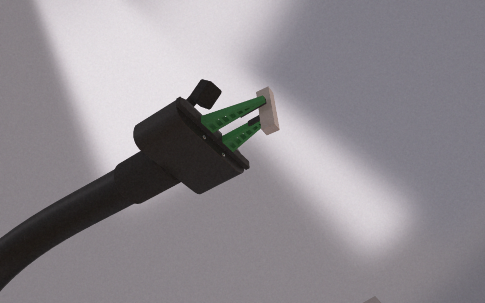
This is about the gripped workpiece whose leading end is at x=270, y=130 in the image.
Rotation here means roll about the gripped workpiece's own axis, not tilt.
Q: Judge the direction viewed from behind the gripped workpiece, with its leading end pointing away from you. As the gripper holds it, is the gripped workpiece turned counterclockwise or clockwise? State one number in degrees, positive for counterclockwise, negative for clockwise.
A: +5
